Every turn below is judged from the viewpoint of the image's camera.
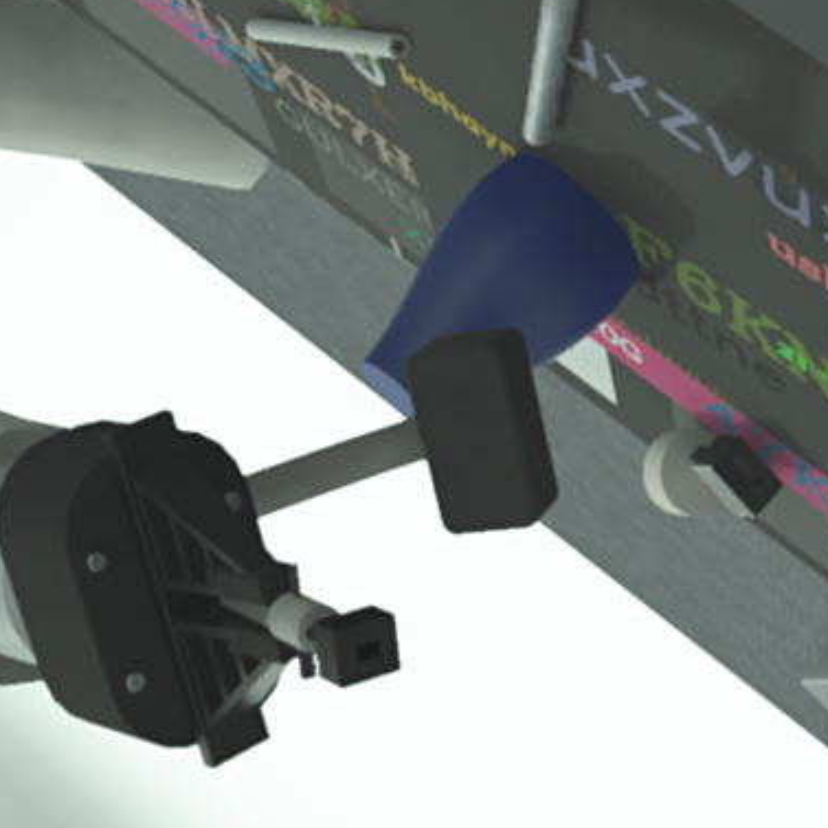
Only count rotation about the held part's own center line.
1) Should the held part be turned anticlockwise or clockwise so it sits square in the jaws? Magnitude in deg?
8° anticlockwise
